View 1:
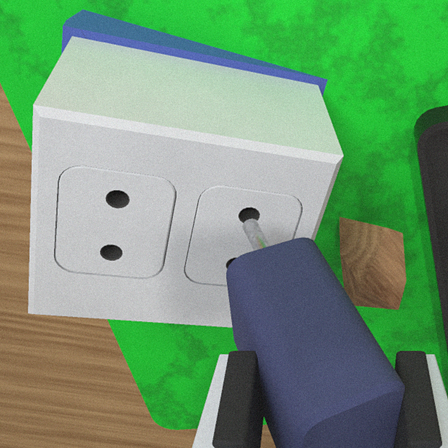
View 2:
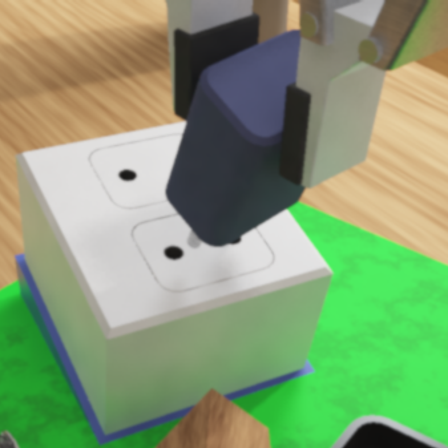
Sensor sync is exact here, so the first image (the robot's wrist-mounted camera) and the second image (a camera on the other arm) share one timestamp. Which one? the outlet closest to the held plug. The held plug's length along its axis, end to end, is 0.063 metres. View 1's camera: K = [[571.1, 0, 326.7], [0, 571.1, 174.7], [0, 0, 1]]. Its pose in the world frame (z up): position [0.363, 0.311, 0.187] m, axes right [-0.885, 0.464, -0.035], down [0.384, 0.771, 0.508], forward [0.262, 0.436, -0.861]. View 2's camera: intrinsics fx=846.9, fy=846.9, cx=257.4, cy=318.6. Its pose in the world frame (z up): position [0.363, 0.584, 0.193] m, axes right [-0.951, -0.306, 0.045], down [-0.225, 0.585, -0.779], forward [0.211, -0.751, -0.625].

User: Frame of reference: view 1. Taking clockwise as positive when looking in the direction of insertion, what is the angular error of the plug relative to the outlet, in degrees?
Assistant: -16°
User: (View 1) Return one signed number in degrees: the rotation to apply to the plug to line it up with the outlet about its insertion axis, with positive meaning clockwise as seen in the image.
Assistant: 16
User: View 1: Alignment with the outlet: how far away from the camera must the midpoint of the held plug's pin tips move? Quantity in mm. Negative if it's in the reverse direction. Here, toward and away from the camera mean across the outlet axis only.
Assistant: 3.0
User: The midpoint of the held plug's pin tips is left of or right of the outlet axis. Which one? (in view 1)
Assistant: right
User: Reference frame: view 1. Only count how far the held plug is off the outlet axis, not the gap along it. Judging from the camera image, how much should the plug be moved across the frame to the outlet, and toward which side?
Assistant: 2.4 mm toward the left
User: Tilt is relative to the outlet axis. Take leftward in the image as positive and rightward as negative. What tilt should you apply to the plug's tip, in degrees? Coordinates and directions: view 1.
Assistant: -15°
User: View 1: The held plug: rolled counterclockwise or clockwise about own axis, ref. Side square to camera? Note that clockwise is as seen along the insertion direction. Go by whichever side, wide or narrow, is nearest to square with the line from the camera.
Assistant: clockwise
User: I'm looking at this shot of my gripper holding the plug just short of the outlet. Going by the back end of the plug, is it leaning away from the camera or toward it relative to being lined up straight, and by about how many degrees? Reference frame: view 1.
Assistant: Away from the camera, 3°
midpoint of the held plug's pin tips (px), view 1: (251, 248)
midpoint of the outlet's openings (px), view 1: (242, 241)
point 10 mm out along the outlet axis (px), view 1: (244, 264)
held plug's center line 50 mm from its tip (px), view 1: (324, 396)
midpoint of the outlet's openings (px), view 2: (203, 245)
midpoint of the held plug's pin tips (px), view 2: (218, 228)
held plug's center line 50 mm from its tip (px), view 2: (267, 118)
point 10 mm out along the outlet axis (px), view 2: (206, 220)
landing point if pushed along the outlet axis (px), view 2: (216, 245)
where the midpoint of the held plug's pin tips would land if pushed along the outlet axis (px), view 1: (250, 232)
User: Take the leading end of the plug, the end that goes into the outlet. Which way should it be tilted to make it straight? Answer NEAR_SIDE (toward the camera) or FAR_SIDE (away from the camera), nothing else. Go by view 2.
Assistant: NEAR_SIDE
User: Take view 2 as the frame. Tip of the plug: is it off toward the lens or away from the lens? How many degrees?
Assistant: Away from the lens, 13°
